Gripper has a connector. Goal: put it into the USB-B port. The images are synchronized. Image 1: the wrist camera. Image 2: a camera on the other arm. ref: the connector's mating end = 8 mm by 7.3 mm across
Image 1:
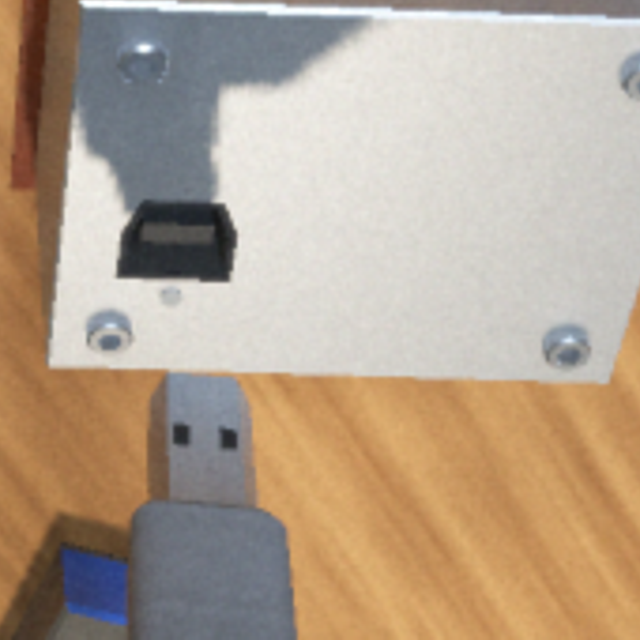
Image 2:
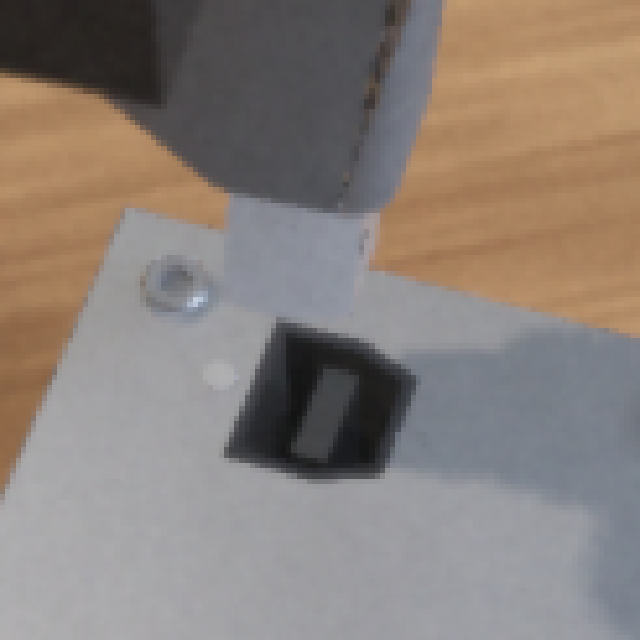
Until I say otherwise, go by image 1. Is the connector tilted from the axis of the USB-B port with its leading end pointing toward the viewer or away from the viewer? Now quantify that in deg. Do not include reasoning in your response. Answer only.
4 deg away
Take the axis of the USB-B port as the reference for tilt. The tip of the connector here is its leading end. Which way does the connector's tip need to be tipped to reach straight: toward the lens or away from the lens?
Toward the lens, by 4°.
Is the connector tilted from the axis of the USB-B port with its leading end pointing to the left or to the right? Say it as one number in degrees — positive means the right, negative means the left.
5
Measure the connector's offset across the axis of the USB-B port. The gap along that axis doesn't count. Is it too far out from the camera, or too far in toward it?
Too far out from the camera, 1.3 mm.
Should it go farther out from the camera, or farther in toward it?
Farther in toward the camera, 1.3 mm.
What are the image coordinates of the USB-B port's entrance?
[178, 241]
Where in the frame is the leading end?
[199, 405]
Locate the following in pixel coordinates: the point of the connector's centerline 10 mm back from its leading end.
[204, 524]
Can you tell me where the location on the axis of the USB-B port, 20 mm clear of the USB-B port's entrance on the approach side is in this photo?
[211, 459]
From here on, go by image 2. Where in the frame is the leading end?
[300, 267]
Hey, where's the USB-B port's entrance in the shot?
[325, 407]
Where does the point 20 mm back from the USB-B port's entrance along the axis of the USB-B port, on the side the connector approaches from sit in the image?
[321, 220]
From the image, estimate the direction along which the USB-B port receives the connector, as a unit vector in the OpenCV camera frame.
[0.11, 0.44, 0.89]
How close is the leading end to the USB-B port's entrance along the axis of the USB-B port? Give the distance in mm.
14.6 mm
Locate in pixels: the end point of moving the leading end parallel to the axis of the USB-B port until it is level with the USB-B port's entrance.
[304, 401]
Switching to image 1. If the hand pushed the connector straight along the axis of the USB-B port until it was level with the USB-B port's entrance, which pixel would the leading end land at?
[176, 251]
